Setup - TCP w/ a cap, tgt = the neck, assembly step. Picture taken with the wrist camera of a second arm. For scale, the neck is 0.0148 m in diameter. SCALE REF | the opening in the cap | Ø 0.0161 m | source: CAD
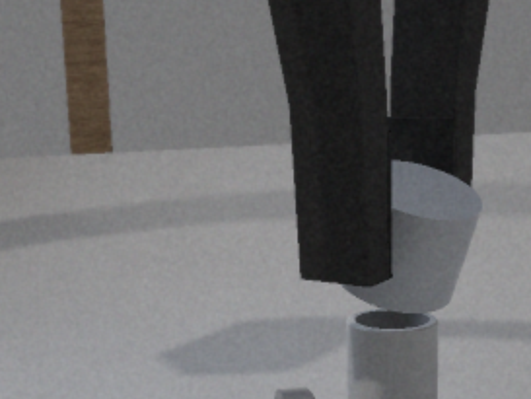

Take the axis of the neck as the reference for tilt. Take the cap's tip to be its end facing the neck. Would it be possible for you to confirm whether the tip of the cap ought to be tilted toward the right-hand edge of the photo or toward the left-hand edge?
It ought to be tilted toward the right-hand edge.
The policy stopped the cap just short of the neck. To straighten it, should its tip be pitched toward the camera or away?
Its tip should be pitched toward the camera.
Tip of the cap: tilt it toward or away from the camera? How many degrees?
Toward, 16°
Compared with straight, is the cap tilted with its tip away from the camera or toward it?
It's tilted with its tip away from the camera.
